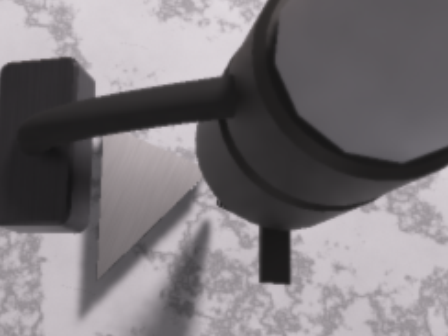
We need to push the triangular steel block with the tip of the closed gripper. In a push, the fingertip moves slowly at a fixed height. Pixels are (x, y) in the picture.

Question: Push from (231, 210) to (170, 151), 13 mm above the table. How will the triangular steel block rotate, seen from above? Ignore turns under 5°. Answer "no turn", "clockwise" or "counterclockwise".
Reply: counterclockwise
